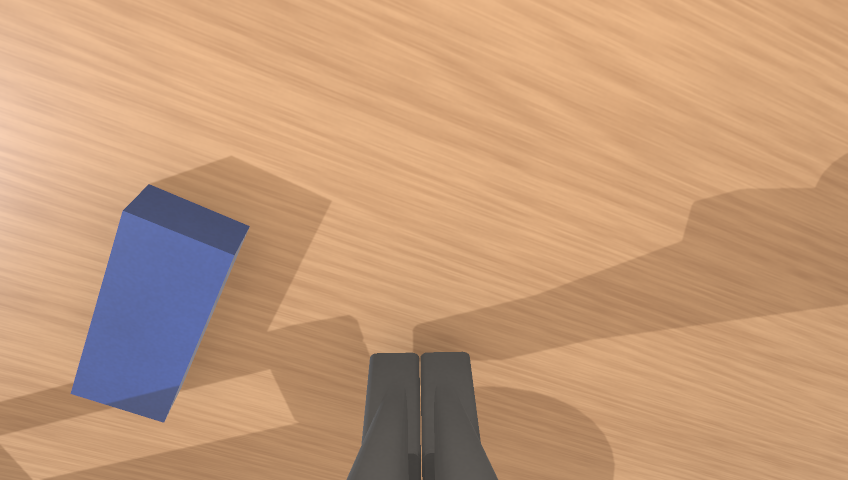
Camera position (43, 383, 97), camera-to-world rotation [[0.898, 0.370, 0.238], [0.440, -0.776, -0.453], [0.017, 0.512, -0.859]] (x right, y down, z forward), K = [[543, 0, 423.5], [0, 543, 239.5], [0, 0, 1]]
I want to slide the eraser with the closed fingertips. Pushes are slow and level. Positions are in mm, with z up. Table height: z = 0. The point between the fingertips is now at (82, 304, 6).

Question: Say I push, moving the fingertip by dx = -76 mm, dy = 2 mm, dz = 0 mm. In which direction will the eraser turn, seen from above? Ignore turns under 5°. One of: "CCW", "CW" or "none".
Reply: CCW
